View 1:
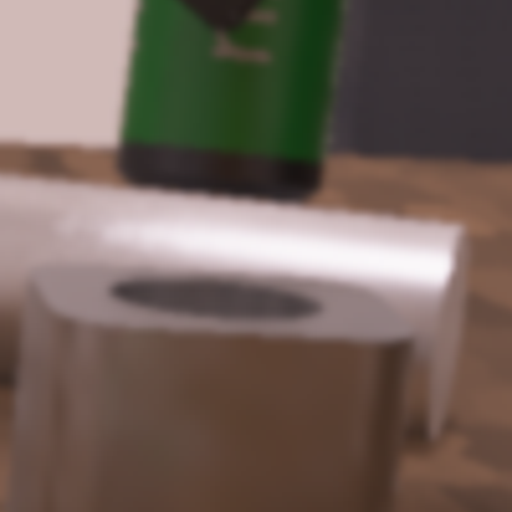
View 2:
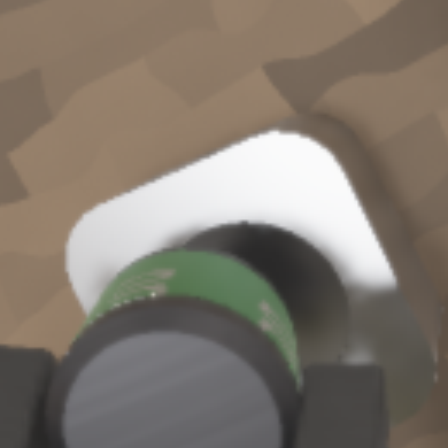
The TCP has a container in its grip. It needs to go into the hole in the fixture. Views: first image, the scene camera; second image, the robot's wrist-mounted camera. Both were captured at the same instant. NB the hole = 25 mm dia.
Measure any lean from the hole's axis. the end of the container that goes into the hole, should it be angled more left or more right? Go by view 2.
right
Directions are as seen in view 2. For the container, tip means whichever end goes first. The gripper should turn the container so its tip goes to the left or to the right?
So the tip goes to the right.
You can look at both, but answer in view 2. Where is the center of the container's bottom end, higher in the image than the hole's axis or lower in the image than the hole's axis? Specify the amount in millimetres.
0.0 mm
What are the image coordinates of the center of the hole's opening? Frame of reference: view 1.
[215, 298]
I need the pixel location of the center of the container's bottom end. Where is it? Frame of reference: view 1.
[215, 196]
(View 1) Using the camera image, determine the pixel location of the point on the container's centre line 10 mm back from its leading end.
[226, 110]
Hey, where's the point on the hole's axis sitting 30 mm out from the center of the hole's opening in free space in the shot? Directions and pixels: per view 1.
[242, 44]
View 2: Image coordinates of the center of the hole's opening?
[251, 315]
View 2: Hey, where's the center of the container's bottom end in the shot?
[193, 339]
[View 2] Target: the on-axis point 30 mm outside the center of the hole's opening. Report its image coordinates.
[200, 384]
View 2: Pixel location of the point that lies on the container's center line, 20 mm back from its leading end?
[182, 386]
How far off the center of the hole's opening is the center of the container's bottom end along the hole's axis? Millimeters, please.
12.7 mm
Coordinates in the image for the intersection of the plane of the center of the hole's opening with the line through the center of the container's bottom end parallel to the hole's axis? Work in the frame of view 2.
[215, 313]
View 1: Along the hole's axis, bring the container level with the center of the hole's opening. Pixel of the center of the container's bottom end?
[203, 304]
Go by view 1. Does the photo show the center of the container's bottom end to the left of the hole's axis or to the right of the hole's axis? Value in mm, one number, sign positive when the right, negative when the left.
-1.3
